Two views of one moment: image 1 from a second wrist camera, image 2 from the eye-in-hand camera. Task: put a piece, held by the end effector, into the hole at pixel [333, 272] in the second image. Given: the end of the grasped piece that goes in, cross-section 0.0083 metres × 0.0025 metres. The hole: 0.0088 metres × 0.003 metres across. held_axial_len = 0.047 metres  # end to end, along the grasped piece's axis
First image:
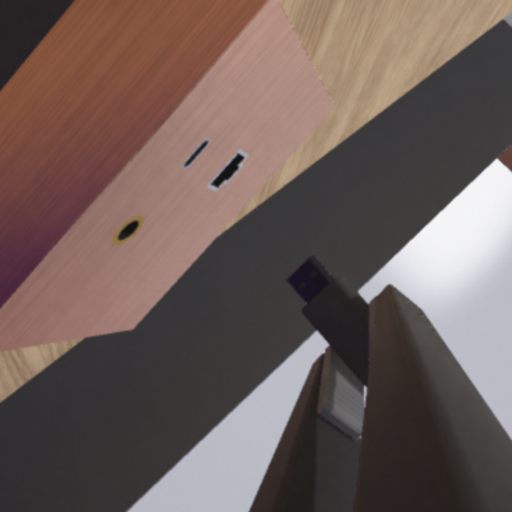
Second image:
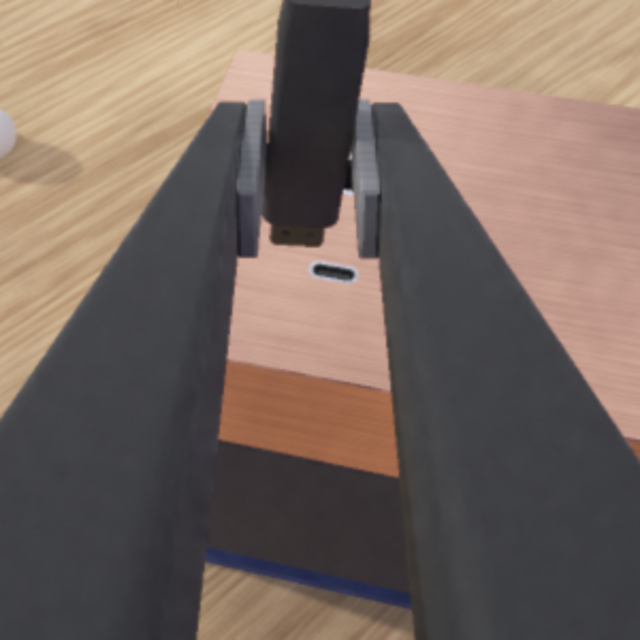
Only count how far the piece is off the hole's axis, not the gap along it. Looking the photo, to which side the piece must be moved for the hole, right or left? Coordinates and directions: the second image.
Right
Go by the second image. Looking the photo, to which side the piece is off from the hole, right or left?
Left
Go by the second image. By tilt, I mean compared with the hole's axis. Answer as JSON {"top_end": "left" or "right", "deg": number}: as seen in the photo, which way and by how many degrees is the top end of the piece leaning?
{"top_end": "right", "deg": 5}
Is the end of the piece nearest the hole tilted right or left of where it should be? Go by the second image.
left
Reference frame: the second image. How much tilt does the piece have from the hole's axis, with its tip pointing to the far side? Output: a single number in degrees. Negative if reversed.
1
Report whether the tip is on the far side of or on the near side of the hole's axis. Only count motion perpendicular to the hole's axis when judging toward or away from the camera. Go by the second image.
near side
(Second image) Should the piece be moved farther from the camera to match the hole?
Yes
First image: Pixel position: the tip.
[299, 267]
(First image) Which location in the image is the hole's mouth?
[196, 153]
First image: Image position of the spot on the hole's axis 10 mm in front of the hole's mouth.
[224, 181]
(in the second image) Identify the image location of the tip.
[296, 240]
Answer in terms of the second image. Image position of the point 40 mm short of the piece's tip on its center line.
[322, 39]
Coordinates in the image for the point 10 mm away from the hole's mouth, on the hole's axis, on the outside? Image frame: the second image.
[334, 240]
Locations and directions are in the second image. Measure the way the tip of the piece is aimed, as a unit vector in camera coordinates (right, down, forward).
[-0.09, 0.70, 0.71]
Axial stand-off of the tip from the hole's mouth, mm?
42.7 mm
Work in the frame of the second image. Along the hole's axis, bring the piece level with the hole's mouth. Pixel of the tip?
[297, 390]
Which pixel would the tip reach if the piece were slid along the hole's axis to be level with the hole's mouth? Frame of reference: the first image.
[152, 124]
